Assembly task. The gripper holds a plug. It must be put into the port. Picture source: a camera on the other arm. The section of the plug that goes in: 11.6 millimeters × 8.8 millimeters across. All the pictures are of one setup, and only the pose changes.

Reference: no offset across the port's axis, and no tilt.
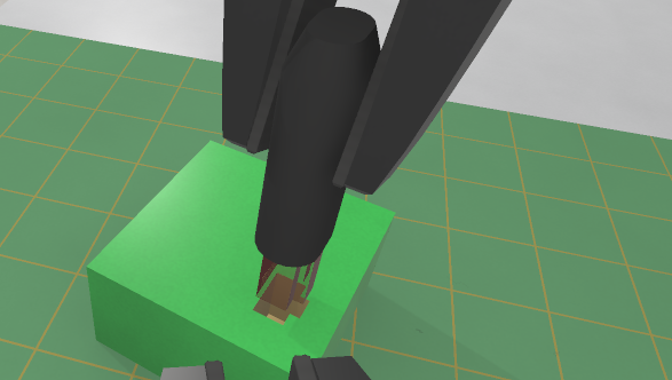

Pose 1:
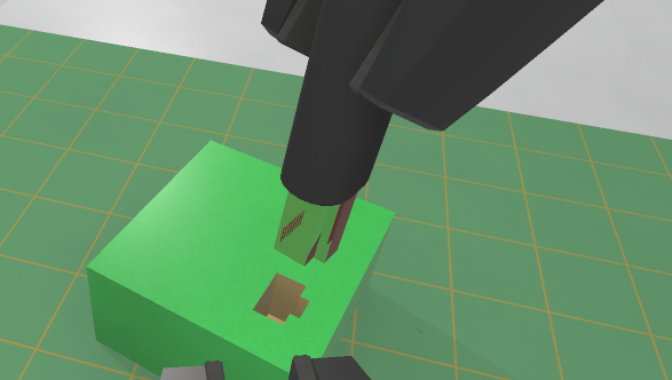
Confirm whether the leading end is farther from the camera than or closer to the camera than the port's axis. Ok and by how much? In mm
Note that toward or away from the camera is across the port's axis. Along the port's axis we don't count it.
0.6 mm closer
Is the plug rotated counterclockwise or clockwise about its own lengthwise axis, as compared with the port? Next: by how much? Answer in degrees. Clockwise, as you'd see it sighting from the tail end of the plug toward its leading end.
8.5° clockwise
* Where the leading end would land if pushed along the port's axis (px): (289, 302)

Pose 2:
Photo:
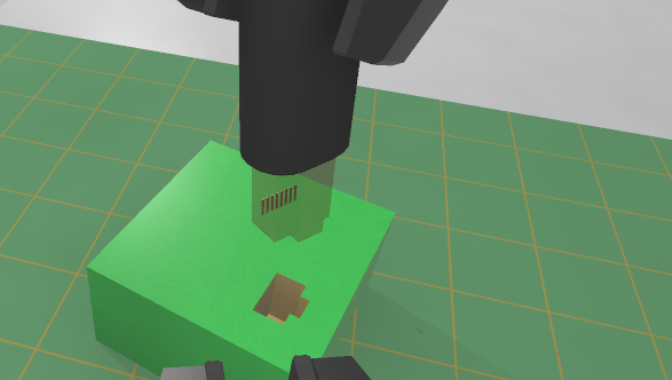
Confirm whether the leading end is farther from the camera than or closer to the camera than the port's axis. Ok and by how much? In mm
4.5 mm closer
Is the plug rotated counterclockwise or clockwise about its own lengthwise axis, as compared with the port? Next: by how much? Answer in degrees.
28.6° clockwise
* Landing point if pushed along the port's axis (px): (270, 313)

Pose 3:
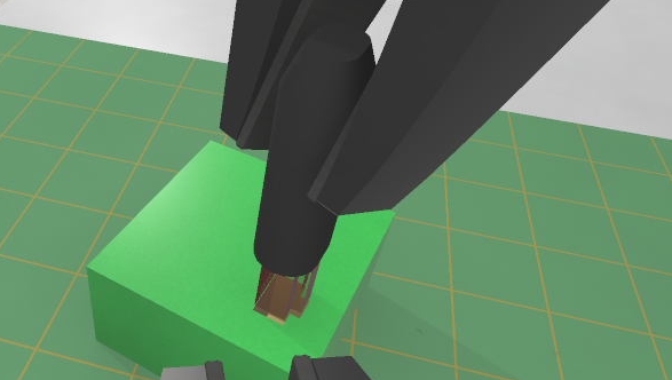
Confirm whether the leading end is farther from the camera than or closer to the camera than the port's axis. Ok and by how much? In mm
0.1 mm closer
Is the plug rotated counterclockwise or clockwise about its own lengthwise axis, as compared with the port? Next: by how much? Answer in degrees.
0.0°
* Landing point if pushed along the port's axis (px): (280, 298)

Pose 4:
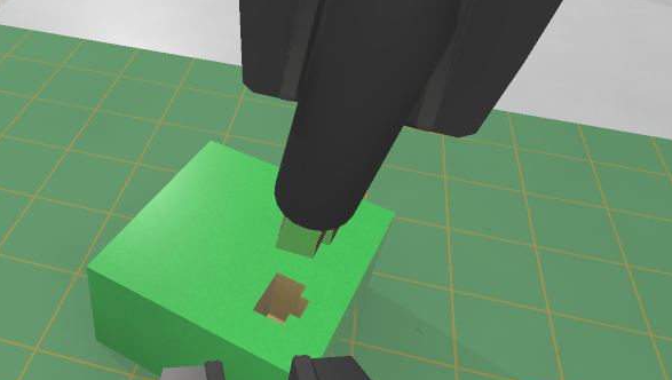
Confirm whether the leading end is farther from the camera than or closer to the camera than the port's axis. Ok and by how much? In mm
4.2 mm closer
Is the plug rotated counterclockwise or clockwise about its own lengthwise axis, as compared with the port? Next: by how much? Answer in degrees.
14.0° counterclockwise
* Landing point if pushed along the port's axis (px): (280, 314)

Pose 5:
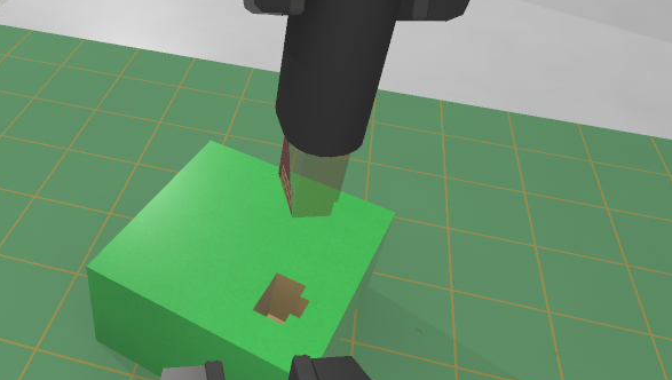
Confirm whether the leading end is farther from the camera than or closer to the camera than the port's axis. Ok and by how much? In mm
0.1 mm farther
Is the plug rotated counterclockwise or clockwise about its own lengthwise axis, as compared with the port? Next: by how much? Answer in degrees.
36.7° counterclockwise
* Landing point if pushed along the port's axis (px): (280, 297)

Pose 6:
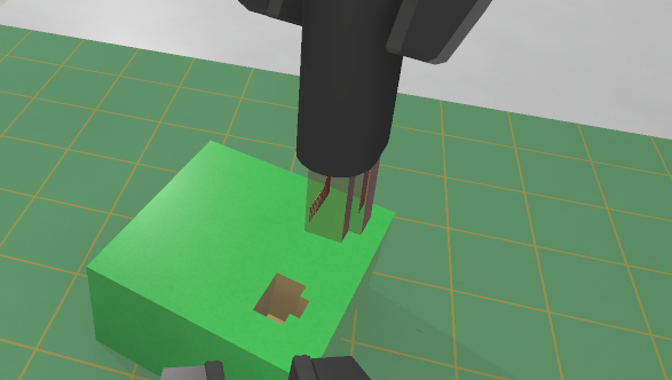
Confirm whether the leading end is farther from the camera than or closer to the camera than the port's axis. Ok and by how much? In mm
0.8 mm closer
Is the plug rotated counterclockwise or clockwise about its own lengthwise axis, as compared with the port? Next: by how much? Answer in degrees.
0.0°
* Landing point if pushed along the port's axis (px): (308, 308)

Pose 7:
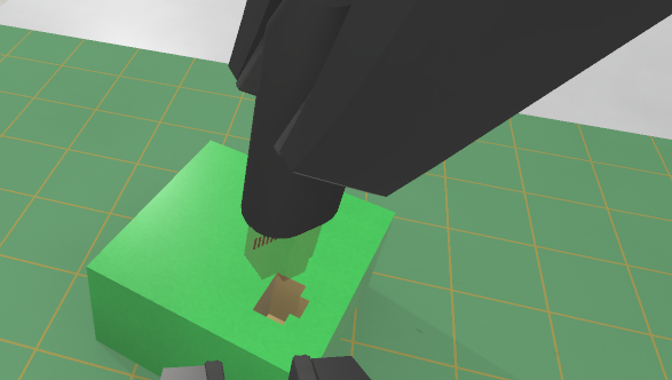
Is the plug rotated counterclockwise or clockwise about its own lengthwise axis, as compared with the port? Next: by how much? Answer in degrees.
30.2° clockwise
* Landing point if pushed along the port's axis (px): (269, 296)
